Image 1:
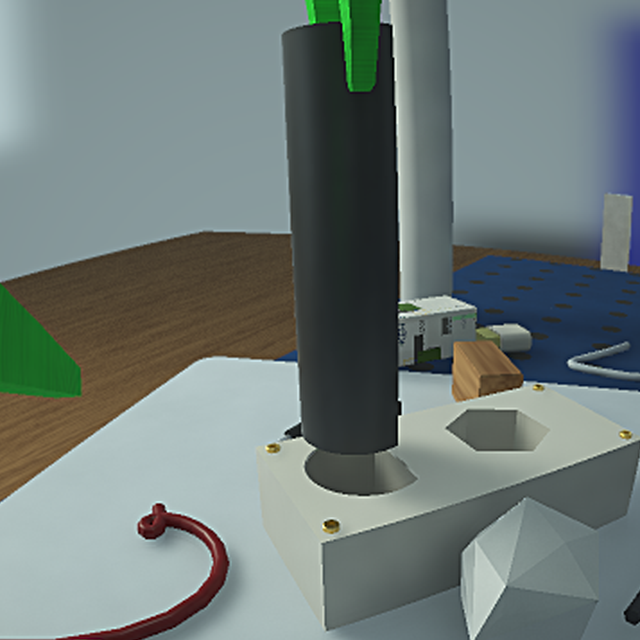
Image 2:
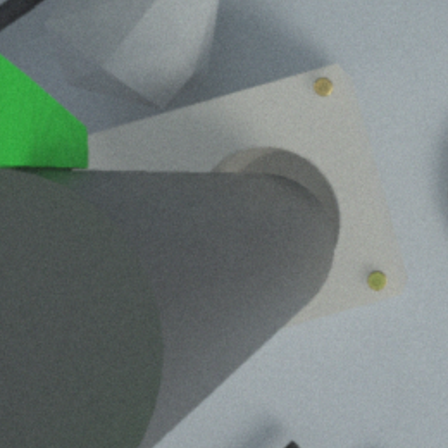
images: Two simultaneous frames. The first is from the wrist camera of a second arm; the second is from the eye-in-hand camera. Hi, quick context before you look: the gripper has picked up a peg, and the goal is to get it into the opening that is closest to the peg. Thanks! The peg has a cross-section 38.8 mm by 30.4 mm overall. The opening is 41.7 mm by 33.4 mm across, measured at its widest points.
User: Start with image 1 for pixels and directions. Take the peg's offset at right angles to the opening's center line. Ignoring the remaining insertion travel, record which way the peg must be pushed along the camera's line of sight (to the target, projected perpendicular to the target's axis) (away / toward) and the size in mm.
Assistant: Toward, 5.6 mm
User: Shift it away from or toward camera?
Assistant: Toward
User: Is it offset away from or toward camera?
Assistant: Away
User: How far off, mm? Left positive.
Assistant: 2.9 mm
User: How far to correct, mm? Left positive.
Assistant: -2.9 mm
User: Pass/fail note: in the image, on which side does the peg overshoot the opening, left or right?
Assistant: Left
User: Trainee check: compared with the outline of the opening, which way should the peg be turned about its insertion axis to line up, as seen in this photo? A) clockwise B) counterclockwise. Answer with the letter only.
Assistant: B
